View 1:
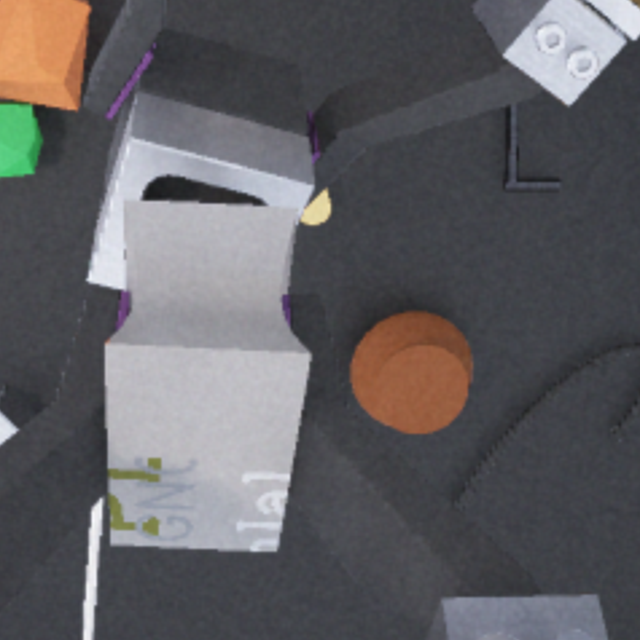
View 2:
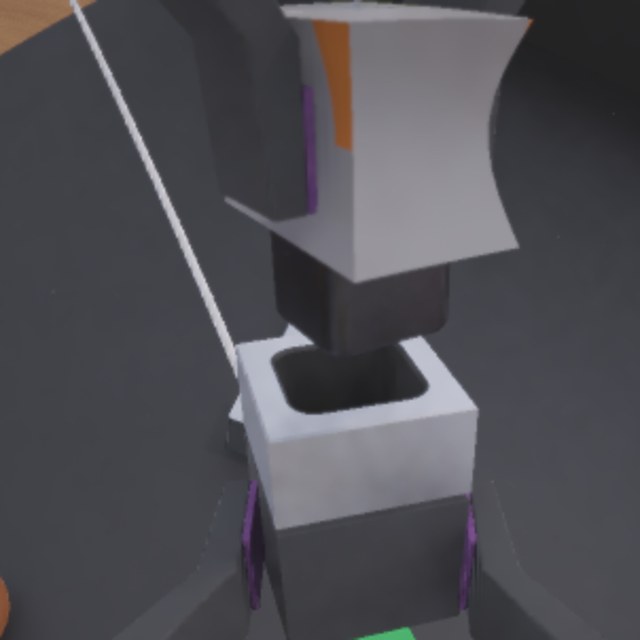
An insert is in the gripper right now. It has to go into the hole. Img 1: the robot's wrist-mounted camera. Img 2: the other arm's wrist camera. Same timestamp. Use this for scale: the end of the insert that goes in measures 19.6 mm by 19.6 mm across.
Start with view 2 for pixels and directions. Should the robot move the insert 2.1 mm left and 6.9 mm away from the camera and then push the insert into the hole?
Not yet. Turn the insert 14 deg clockwise, as seen from its back end. Then make that move, and guide it straight in.
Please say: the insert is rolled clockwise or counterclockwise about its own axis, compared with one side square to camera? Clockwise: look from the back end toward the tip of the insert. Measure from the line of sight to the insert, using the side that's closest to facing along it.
counterclockwise
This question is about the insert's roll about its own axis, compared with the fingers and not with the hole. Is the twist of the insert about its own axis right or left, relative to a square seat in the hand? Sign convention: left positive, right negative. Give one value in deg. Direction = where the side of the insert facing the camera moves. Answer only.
1
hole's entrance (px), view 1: (196, 236)
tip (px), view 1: (206, 249)
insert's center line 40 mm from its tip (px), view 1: (200, 442)
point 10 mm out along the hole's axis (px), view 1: (195, 273)
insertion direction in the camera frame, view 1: [0.04, -0.68, 0.73]
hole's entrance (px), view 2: (347, 371)
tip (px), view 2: (360, 318)
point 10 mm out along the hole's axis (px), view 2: (345, 313)
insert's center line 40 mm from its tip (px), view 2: (355, 32)
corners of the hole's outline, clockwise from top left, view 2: (270, 352), (390, 334), (432, 394), (296, 415)
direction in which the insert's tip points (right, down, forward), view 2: [0.02, 0.76, 0.64]
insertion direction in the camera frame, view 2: [0.02, 0.76, 0.64]
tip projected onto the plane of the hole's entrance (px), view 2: (361, 393)
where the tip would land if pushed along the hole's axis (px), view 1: (207, 203)
